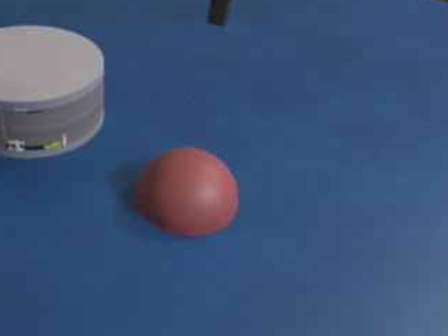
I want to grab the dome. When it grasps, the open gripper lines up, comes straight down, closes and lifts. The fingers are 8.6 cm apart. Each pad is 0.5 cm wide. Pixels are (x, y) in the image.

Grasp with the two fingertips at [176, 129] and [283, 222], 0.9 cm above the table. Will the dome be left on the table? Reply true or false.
true
